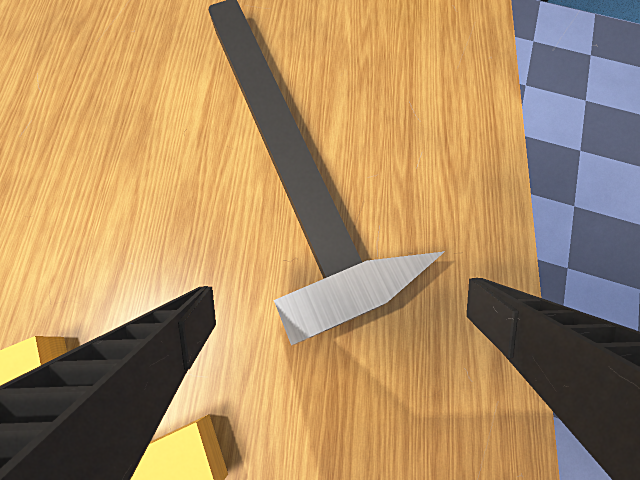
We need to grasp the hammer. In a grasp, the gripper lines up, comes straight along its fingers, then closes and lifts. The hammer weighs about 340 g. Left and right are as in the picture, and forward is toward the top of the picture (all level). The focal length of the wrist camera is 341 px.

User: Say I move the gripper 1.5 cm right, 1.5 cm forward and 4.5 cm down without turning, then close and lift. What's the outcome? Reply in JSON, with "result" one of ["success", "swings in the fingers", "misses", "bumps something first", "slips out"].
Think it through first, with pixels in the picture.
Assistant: Open fingertips: (269, 287) and (457, 281)
Their height above the table: 0.8 cm
Way in: clear.
The fingers overlap it by 2.2 cm from their tips.
Width at the pads: 7.4 cm
Once gripped, the pads press on it head-on.
Weight: about 340 g
Center of mass: (337, 270)
The pads can hold that.
Answer: {"result": "success"}

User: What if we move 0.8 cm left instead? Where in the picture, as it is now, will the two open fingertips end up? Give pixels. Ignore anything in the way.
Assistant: (195, 305) and (448, 297)

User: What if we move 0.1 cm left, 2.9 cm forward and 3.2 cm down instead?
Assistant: (236, 254) and (433, 248)
